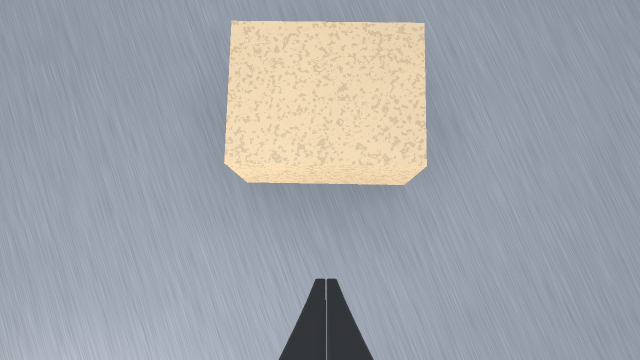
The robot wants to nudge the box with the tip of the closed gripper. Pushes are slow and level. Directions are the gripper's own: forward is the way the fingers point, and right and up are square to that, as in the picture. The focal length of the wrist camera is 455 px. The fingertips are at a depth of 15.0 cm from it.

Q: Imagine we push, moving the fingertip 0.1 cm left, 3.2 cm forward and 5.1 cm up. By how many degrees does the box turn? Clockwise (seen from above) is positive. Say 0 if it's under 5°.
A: 0
